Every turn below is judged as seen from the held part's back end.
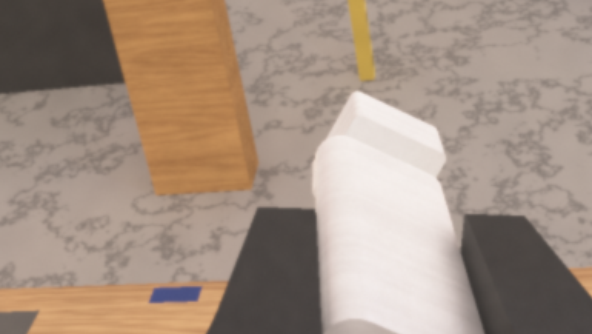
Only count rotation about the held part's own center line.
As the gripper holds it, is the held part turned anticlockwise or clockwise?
clockwise

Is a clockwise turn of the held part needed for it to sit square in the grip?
no
